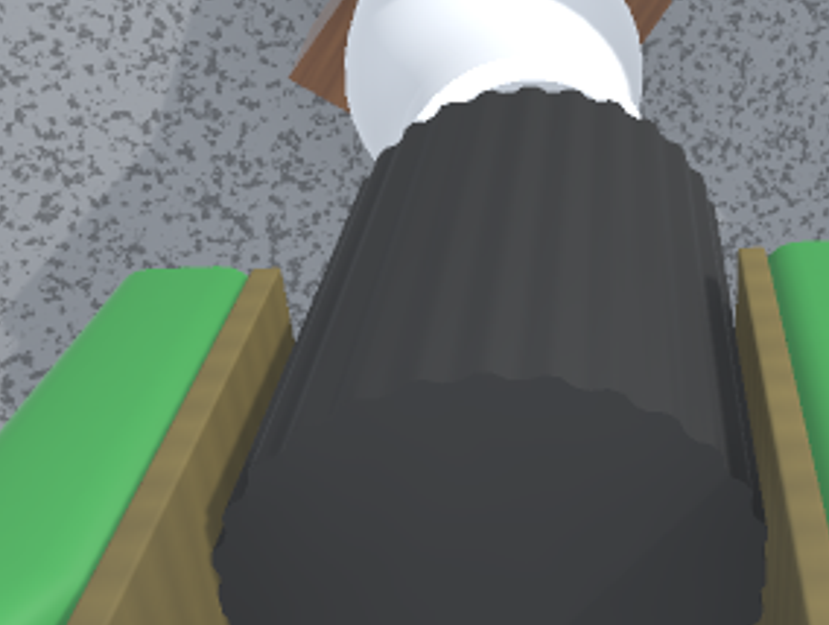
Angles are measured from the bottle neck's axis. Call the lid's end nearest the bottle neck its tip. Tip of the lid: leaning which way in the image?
Right
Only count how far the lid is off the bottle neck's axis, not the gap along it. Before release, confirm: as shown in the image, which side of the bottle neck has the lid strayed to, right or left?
Left
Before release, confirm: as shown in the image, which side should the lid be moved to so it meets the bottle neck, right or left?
Right
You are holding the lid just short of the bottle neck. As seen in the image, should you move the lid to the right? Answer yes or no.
Yes
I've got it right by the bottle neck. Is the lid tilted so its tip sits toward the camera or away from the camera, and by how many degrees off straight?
Tip toward the camera, 8°
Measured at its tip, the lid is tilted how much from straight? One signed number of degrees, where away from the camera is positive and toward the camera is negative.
-8°
